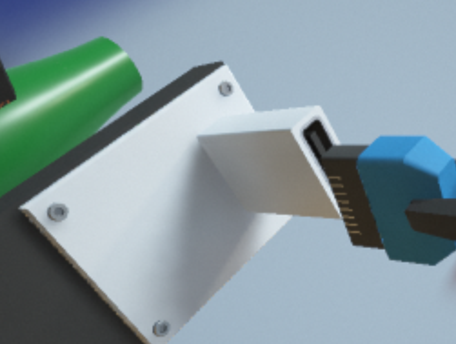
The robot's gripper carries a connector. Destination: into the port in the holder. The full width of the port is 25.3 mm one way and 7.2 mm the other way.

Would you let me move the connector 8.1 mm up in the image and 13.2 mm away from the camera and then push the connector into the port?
Not yet. Swing the connector's rear end 9° toward the camera, pivoting on its leading end. Roll it 5° counterclockwise, as seen from its rear end. Then make that move, and slide it straight in.
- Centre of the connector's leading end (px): [344, 196]
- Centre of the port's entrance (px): [331, 164]
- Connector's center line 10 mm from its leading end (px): [379, 199]
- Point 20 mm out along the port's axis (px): [385, 163]
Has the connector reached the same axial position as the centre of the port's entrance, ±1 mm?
No
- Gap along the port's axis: 19.2 mm
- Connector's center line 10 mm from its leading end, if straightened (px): [375, 198]
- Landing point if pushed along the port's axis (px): [292, 194]
